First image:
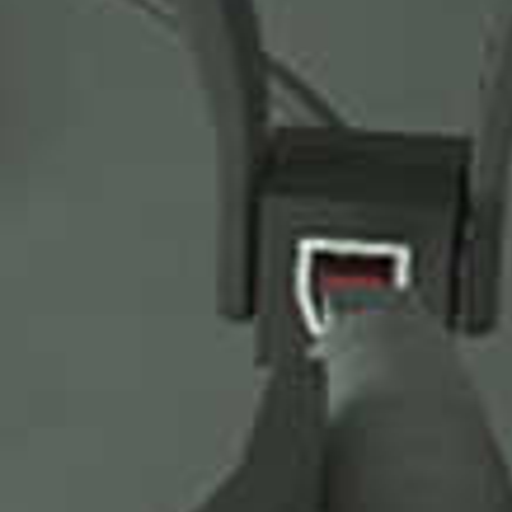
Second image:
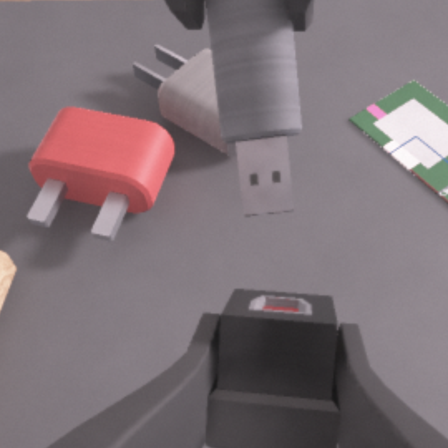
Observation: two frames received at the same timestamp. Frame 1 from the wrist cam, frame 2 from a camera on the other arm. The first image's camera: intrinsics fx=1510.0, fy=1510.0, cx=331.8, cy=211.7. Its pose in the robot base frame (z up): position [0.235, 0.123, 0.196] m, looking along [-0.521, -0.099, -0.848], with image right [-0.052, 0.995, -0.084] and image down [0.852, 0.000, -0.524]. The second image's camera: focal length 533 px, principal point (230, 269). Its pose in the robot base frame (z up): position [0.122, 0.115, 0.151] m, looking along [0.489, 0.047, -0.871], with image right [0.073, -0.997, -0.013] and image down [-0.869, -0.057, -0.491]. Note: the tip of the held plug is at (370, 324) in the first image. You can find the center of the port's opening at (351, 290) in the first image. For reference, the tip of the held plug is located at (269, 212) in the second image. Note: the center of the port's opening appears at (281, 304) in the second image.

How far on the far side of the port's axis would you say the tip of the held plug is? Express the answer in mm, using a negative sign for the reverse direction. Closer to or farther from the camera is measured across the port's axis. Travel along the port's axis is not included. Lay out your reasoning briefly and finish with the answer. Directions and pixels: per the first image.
The first image: tip at (370, 324), port at (351, 290)
The second image: tip at (269, 212), port at (281, 304)
Let g be the gap along the axis, d the offset away from the first image's camera, and s the offset to the right in the first image
s ≈ 2.4 mm
In the first image it looks 2.6 mm out along the axis: 0.35 g + 0.93 d - 0.02 s = 2.6
In the second image it looks 15.1 mm out along the axis: 0.96 g + 0.26 d + 0.05 s = 15.1
Solving: g = 16.5 mm, d = -3.4 mm
So: -3.4

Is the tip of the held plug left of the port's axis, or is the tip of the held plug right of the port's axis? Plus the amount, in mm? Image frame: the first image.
Right, 2.4 mm

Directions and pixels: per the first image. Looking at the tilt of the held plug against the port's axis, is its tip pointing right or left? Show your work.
Tip at (370, 324)
30 mm back along its center line: (410, 489)
If it were straight, that would be at (339, 484)
The difference has a component of 71.1 px right
At about 14.53 px/mm, that's 71.1 / 14.53 = 4.9 mm
Its back end leans asin(4.9 / 30) = 9° that way, so its tip points left
So: Left
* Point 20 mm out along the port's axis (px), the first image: (332, 370)
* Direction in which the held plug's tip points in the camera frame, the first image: [-0.07, -0.31, 0.95]
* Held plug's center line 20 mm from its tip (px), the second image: (256, 87)
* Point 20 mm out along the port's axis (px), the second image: (288, 190)
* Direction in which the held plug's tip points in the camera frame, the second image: [0.12, 0.98, 0.18]
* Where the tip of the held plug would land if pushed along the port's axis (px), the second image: (263, 307)
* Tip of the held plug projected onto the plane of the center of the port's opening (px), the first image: (382, 263)
